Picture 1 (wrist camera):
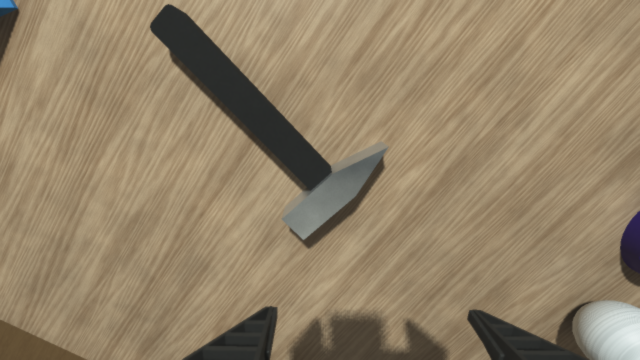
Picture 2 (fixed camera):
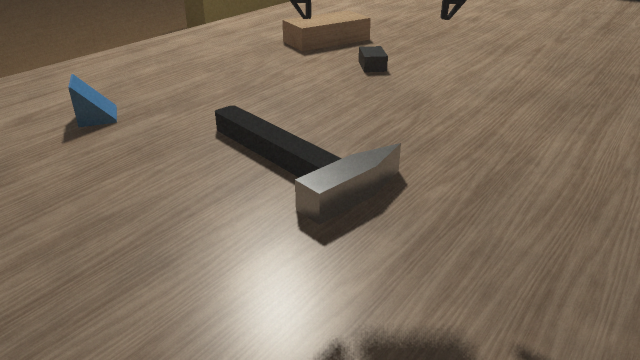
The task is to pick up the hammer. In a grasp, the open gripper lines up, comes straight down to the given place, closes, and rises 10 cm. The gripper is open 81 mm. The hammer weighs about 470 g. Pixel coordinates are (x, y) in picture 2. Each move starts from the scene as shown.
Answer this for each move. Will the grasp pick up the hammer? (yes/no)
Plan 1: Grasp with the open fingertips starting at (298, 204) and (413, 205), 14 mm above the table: no
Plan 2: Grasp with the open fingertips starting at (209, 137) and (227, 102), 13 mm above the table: no
